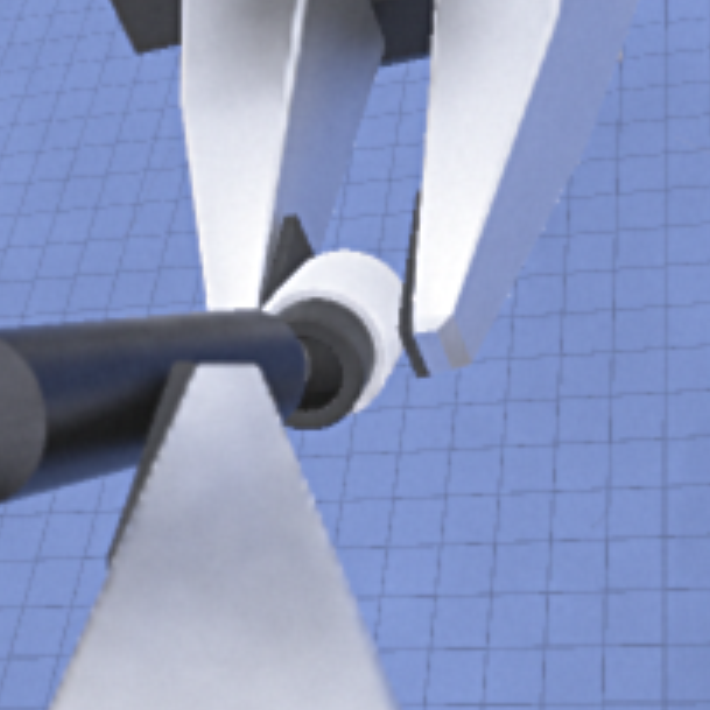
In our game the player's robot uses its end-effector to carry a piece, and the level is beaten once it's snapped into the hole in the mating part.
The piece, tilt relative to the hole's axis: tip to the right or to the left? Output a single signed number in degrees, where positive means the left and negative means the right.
-10
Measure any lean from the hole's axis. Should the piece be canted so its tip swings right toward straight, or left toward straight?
Left
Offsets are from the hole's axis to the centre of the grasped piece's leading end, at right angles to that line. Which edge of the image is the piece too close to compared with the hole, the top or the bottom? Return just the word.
top
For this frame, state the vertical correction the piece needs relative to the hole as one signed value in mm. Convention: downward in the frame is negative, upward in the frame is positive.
-5 mm
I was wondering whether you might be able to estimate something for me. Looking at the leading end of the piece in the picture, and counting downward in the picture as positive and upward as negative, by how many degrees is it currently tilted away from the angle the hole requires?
+13°
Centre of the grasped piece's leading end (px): (276, 366)
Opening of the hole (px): (303, 374)
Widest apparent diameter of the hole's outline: 79 px
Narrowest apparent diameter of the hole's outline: 73 px
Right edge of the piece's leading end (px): (311, 367)
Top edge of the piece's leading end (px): (278, 328)
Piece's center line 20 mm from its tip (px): (179, 383)
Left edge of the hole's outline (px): (264, 373)
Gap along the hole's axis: 12 mm
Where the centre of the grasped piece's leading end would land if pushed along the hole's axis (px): (303, 332)
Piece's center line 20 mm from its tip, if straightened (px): (219, 438)
